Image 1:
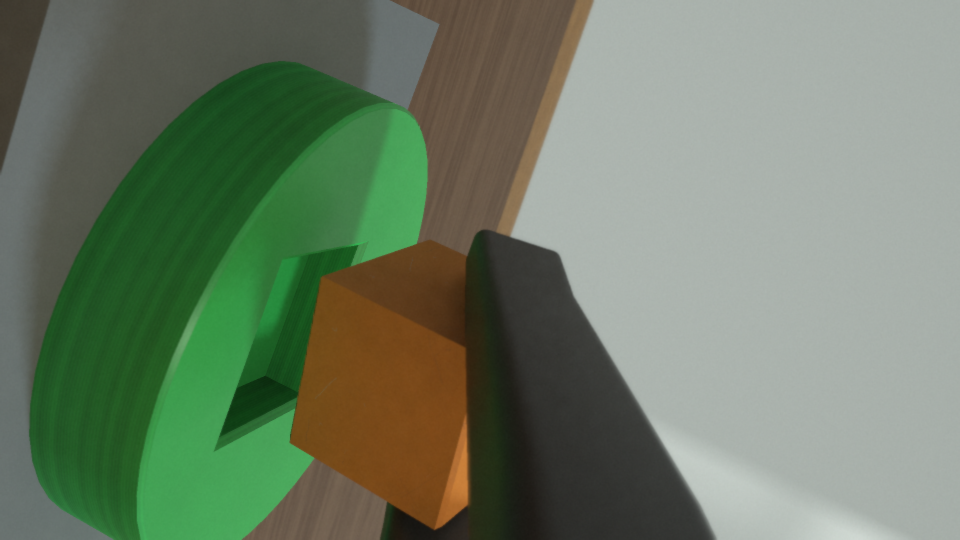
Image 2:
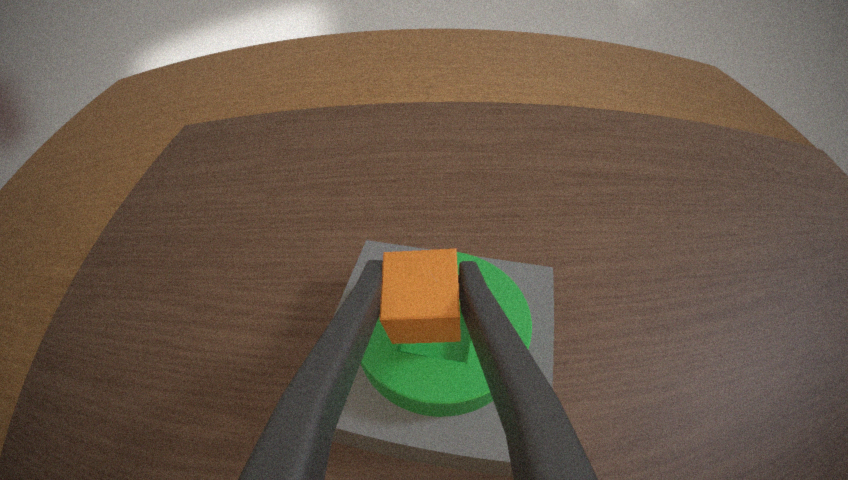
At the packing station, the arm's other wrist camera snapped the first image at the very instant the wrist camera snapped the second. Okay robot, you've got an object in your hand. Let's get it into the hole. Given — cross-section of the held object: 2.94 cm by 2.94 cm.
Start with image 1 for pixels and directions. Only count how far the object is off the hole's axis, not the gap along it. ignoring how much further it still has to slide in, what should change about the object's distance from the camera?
make it farther
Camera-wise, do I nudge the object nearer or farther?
farther
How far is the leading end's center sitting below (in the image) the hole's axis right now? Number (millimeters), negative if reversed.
-5.1
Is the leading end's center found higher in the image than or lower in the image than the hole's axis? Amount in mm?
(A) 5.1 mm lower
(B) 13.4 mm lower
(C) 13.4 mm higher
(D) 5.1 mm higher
D
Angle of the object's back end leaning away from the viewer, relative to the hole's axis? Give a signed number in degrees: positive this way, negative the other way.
-11
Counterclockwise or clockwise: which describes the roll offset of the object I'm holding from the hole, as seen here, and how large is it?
Counterclockwise, 12°.
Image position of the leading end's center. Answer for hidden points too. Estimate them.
(359, 334)
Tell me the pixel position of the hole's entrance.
(297, 338)
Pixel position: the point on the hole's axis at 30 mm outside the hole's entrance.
(454, 416)
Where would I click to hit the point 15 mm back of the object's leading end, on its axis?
(433, 373)
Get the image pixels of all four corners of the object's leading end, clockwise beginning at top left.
(320, 277), (423, 242), (391, 380), (289, 435)
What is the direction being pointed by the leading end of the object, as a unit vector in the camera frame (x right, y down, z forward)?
[-0.84, -0.38, 0.40]
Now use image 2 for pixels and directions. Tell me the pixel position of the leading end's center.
(426, 312)
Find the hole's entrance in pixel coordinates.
(436, 326)
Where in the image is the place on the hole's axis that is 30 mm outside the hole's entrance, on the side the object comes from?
(438, 287)
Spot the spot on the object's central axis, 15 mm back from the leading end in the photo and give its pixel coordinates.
(422, 298)
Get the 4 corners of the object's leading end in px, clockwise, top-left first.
(396, 285), (455, 283), (458, 340), (394, 342)
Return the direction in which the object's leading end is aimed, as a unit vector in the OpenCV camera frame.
[0.09, 0.56, 0.82]
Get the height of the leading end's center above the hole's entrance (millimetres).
9.9
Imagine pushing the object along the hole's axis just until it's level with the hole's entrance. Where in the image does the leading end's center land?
(426, 323)
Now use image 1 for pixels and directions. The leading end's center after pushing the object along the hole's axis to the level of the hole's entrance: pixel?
(308, 309)
